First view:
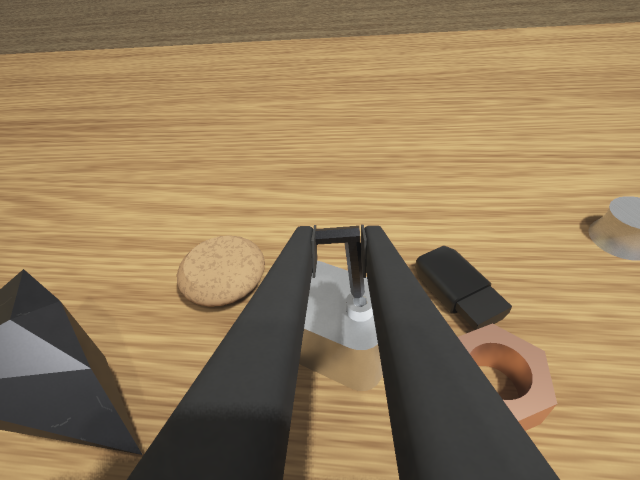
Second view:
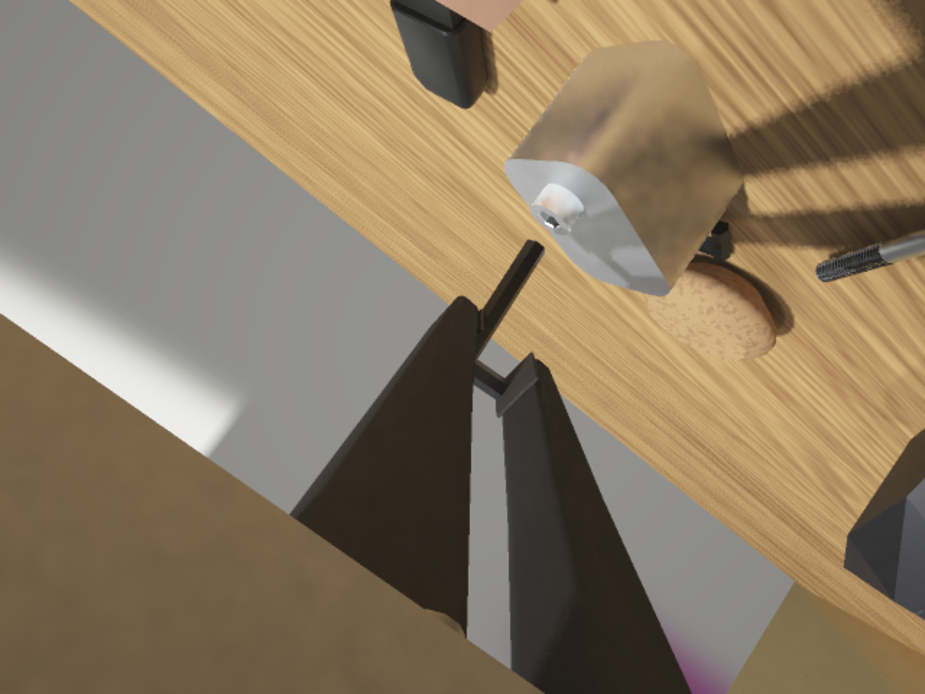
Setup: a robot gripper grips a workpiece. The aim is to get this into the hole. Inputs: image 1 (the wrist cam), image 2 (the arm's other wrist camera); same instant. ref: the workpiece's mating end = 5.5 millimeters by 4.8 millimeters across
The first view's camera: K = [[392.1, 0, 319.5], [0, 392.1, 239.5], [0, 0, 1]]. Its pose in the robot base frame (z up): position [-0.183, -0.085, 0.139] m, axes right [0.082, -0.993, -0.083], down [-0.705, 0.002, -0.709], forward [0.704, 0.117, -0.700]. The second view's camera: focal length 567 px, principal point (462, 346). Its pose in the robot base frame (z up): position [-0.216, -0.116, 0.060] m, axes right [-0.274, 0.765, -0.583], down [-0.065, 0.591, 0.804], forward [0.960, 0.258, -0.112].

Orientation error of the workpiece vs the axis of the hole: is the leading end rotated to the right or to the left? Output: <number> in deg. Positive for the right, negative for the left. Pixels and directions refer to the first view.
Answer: 3
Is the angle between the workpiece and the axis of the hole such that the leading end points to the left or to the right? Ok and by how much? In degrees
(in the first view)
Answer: right, 3 degrees
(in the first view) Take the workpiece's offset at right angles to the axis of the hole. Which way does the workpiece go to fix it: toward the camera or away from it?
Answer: Away from the camera, 2 mm.
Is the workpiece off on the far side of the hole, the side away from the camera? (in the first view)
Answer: No
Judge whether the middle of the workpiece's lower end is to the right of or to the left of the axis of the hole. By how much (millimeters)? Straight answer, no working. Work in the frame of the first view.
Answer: left, 1 mm
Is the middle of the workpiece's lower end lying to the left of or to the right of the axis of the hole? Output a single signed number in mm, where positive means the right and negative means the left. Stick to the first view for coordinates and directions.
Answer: -1
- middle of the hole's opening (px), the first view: (359, 300)
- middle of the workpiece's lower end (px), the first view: (357, 293)
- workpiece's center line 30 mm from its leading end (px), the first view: (352, 242)
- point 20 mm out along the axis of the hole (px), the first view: (359, 268)
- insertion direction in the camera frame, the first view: [0.08, 0.71, 0.70]
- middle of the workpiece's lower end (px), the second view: (536, 245)
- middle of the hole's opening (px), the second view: (549, 220)
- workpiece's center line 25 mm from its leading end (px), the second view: (482, 330)
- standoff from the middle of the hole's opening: 8 mm
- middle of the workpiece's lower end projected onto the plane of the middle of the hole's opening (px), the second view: (554, 221)
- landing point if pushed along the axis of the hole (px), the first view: (358, 304)
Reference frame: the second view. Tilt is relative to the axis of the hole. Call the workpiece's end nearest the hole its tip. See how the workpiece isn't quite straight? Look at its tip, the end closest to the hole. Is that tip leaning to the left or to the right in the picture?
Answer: Left
